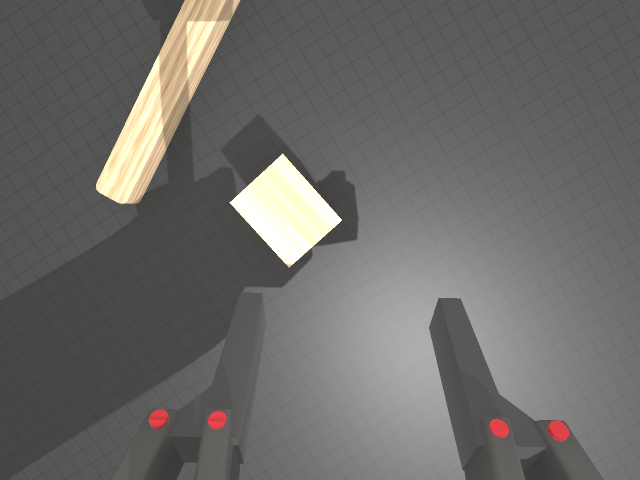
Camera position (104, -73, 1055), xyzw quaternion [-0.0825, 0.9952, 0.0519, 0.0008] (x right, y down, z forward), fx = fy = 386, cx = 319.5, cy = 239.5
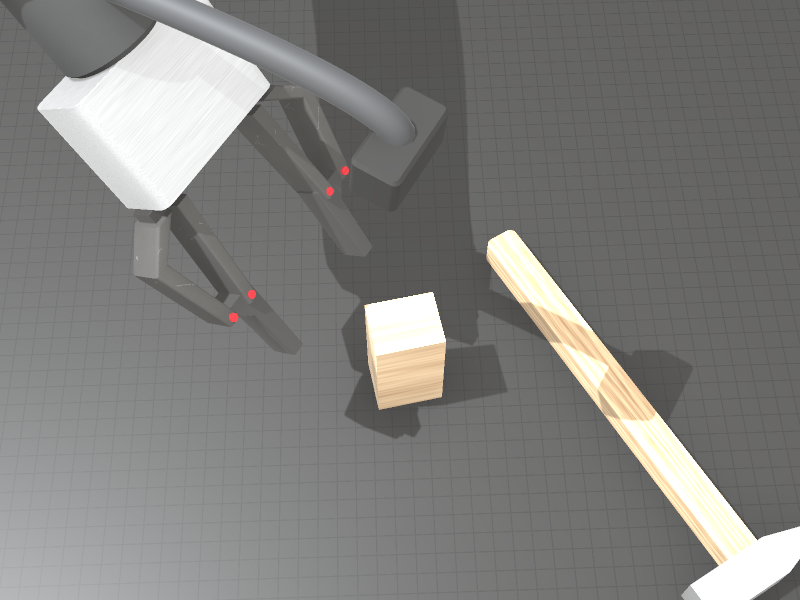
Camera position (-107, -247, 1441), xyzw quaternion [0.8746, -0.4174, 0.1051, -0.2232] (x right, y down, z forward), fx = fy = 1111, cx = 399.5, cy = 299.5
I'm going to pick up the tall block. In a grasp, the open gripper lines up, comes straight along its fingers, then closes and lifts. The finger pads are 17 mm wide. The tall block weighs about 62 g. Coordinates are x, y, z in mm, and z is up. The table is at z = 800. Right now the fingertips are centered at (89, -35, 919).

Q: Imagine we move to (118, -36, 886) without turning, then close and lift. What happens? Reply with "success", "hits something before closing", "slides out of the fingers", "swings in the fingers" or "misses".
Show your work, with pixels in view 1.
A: Open fingertips: (211, 275) and (348, 278)
Their height above the table: 86 mm
Way in: clear.
Between the pads: nothing. They close 9 mm short of it.
Answer: misses
